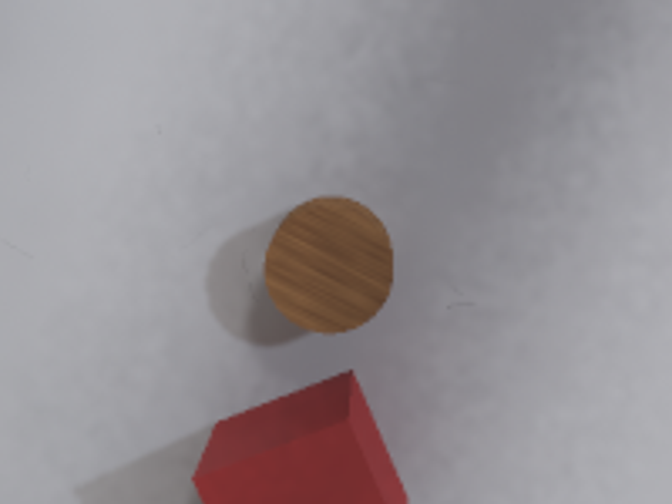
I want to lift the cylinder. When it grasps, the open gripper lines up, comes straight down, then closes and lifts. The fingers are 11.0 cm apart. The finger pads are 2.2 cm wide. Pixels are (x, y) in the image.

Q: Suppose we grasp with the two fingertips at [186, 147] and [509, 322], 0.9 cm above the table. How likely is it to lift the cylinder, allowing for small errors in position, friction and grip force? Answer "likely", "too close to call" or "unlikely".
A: likely
